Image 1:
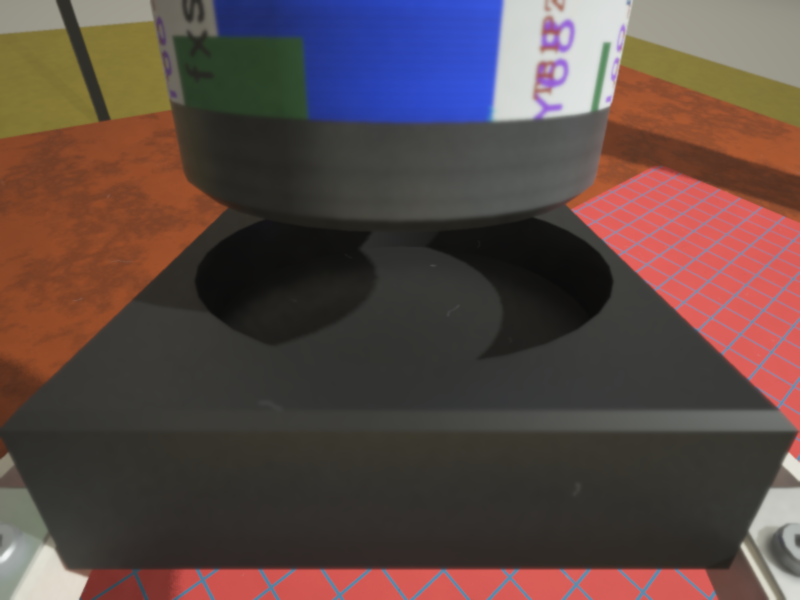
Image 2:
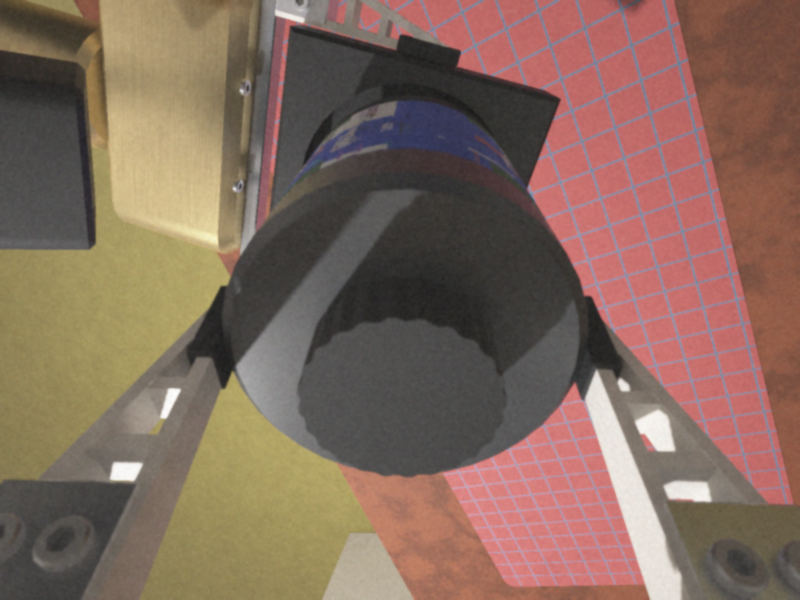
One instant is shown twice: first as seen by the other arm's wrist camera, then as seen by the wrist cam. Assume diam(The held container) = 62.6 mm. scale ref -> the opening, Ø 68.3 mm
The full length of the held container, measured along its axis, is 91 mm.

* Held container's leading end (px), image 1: [391, 170]
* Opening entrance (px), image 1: [403, 252]
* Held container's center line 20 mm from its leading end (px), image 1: [392, 30]
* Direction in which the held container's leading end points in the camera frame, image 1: [-0.01, 0.88, 0.48]
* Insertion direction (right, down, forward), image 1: [0.00, 0.88, 0.47]
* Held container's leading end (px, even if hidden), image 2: [409, 203]
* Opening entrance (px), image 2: [403, 195]
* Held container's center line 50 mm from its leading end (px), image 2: [406, 279]
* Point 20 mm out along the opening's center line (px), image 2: [402, 215]
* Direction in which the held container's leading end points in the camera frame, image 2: [0.03, -0.52, 0.86]
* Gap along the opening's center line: 0.0137 m
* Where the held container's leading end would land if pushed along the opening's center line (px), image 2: [409, 190]
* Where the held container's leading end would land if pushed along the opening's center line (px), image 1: [391, 249]
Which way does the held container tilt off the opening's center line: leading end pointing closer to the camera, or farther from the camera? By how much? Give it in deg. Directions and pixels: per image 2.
Closer, 0.6°
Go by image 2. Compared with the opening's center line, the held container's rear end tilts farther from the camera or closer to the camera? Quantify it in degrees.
Farther, 0.6°
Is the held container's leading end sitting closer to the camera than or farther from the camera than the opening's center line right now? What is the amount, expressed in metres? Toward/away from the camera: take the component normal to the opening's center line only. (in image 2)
Closer, 0.0016 m
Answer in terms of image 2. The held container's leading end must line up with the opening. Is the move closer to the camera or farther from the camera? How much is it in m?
Farther, 0.0016 m
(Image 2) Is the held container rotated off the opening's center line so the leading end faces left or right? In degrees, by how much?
Right, 0.5°
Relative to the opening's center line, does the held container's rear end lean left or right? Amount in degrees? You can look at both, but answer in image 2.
Left, 0.5°
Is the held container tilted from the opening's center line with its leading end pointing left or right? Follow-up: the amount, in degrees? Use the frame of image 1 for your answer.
Left, 0.7°
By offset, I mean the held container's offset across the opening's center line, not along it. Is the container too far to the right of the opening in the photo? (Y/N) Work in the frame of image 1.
N
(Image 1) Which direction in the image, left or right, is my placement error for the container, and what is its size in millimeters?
Left, 2.0 mm
